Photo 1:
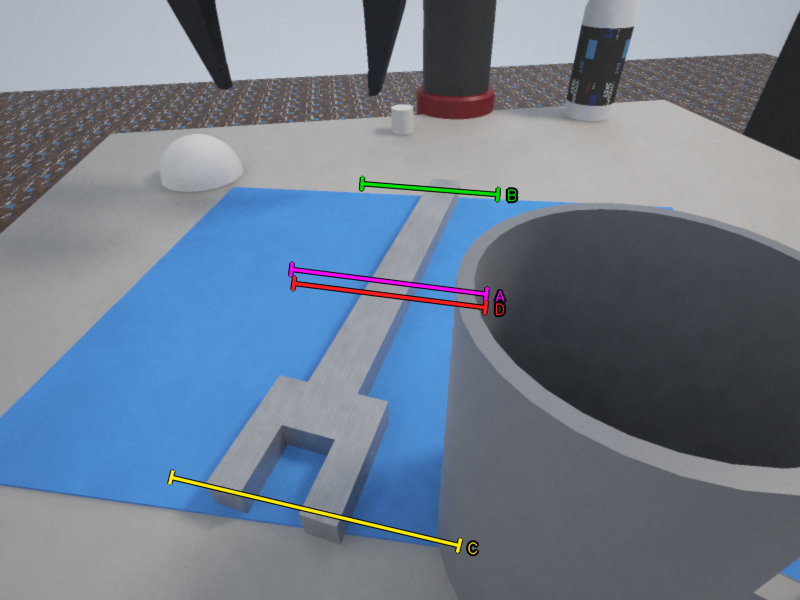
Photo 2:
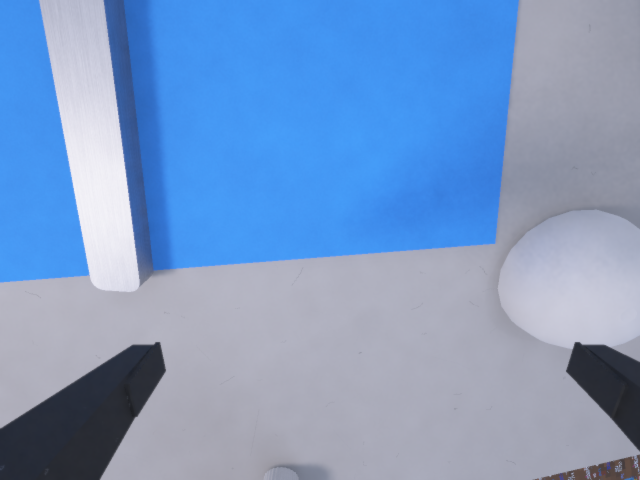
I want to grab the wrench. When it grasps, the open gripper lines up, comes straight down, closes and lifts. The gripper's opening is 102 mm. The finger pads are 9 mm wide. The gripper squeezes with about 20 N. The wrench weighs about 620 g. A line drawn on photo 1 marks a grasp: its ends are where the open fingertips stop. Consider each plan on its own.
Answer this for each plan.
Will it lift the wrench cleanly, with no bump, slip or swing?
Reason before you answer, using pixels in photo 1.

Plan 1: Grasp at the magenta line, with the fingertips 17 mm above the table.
Open fingertips: [291, 269] and [486, 294]
Way in: clear.
Between the pads: nothing. They close 4 mm short of it.
Answer: No.

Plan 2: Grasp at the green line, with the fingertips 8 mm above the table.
Open fingertips: [362, 183] and [497, 194]
Way in: clear.
The fingers overlap it by 5 mm from their tips.
Width at the pads: 20 mm
Once gripped, the pads press on it head-on.
Weight: about 620 g
Center of mass: [386, 298], 131 mm horizontally from the middle of where it's gripped
That's more twist than the pads can resist.
Answer: No.

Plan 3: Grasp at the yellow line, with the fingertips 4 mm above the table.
Open fingertips: [171, 477] and [459, 545]
Way in: a finger hits the mug at [492, 334].
Answer: No.
